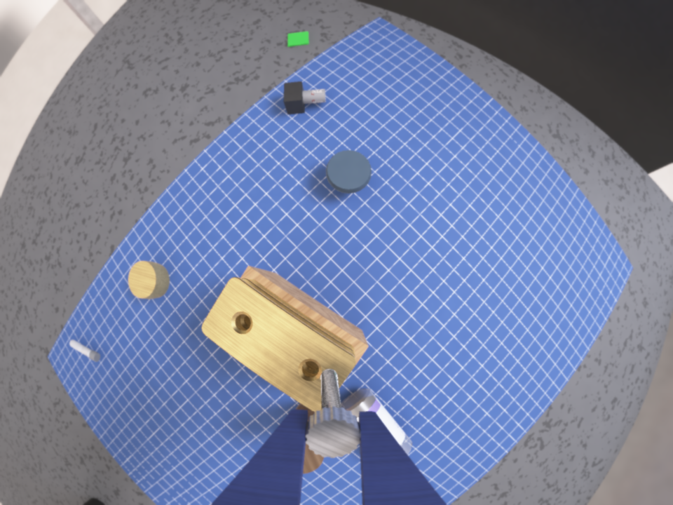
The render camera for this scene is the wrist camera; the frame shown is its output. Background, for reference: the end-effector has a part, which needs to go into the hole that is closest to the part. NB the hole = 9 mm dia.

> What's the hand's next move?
Swing the part's rear end 9 degrees left and 12 degrees toward the camera, pivoting on its tip. Move the part 9.8 mm left and 3.7 mm away from the camera. Then push it straight in.

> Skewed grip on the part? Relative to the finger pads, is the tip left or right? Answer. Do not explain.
left

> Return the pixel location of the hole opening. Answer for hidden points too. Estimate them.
[309, 370]

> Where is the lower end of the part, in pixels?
[329, 375]

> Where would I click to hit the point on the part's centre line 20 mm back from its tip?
[330, 398]

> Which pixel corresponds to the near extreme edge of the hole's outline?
[312, 362]

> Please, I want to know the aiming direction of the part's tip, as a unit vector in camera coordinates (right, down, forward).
[-0.05, -0.13, 0.99]

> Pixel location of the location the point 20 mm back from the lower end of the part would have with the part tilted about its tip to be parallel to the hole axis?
[326, 388]

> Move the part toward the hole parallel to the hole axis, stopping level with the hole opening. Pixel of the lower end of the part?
[330, 369]

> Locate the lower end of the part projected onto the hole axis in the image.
[307, 375]
